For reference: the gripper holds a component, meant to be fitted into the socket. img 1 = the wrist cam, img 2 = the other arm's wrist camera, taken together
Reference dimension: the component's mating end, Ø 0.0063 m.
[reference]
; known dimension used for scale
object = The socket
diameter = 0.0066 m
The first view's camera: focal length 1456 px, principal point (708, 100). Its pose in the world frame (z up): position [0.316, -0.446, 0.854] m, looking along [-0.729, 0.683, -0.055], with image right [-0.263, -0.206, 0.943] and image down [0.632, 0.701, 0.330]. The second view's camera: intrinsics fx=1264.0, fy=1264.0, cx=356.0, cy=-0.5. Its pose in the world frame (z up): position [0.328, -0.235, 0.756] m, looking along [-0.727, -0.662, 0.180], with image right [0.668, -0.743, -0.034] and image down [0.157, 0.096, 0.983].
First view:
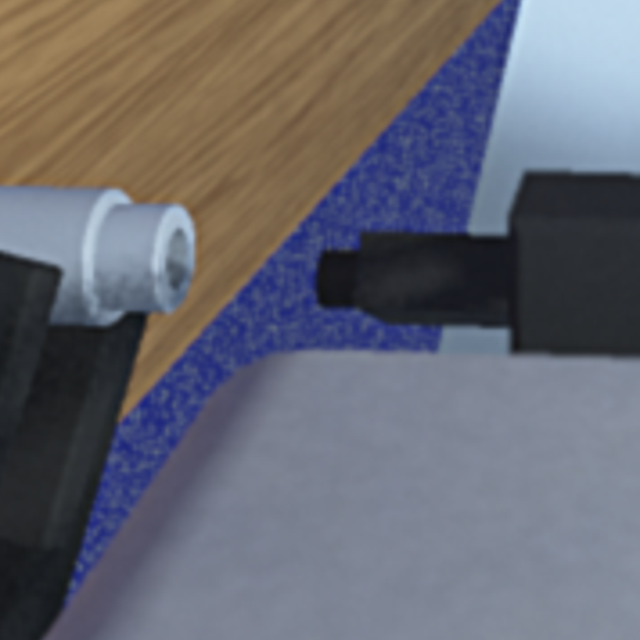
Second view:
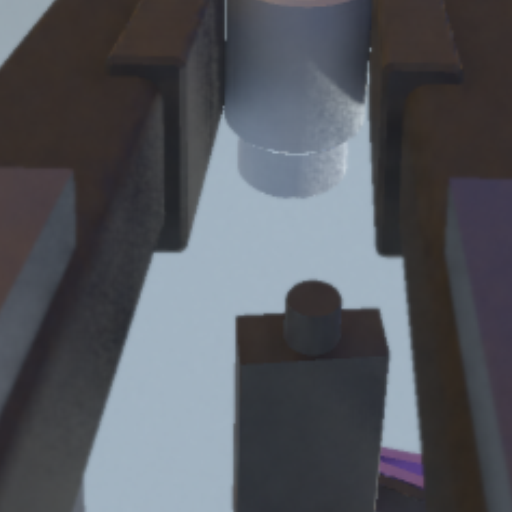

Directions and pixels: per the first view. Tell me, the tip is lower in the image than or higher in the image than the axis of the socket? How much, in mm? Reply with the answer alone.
lower, 1.6 mm
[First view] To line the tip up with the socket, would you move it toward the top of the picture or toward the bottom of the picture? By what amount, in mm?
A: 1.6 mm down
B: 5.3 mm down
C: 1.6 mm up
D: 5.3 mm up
C
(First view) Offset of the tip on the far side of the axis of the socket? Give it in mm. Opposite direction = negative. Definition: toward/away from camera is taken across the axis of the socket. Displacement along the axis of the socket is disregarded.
-3.1
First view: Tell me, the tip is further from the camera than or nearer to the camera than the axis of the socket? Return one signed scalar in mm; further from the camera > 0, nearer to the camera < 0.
-3.1
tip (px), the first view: (322, 278)
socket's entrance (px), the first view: (177, 258)
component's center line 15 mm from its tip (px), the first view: (466, 282)
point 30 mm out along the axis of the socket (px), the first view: (459, 267)
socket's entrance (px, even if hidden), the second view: (291, 168)
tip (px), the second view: (314, 298)
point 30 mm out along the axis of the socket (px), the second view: (282, 377)
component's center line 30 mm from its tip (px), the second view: (303, 486)
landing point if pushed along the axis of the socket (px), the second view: (321, 178)
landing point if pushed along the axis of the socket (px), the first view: (165, 273)
